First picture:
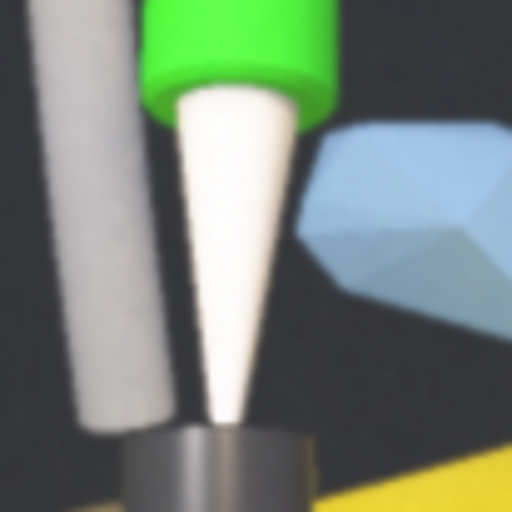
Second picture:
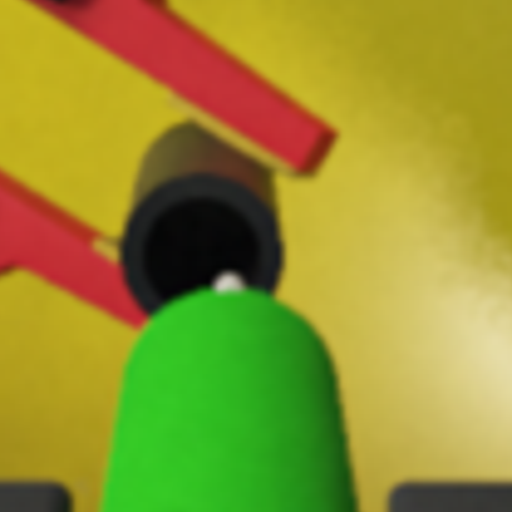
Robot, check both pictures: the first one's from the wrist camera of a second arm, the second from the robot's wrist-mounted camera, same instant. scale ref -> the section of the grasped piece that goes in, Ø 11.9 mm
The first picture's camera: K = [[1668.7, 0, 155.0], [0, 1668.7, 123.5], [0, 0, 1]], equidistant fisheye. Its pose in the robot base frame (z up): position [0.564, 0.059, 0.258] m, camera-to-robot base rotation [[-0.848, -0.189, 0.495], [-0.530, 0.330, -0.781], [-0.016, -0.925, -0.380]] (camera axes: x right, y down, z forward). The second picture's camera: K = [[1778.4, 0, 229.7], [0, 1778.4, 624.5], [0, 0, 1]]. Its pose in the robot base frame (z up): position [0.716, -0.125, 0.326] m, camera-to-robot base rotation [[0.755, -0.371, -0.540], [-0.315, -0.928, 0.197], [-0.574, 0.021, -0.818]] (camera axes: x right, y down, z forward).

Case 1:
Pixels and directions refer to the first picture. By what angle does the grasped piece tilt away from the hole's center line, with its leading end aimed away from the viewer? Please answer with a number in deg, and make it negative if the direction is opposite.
-1
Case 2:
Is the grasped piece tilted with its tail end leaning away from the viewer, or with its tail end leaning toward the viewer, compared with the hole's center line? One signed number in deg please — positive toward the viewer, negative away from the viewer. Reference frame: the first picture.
-1
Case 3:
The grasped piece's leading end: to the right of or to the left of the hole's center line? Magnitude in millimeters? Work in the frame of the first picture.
right, 1 mm
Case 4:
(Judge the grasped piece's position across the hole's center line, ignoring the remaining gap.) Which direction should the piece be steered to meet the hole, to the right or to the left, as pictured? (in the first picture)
It should be steered to the left.
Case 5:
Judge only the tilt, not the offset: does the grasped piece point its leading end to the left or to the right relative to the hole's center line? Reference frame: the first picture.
left
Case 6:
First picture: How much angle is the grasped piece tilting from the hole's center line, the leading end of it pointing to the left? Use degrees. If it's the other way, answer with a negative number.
2
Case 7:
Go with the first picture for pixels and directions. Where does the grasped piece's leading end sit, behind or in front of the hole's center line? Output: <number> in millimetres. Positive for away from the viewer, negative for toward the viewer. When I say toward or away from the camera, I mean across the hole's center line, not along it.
4
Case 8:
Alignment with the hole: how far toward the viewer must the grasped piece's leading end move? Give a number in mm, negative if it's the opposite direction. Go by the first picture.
4
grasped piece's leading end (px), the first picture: [226, 424]
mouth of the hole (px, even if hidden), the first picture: [217, 442]
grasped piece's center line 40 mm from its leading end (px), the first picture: [240, 29]
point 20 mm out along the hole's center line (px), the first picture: [216, 229]
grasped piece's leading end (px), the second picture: [230, 287]
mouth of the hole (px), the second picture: [202, 257]
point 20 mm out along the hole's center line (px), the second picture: [199, 306]
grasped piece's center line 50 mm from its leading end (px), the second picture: [230, 473]
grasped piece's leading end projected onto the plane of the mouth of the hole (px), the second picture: [230, 282]
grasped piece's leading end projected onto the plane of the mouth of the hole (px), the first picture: [226, 447]
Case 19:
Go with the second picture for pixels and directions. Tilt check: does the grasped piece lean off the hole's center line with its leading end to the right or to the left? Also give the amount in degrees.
0°
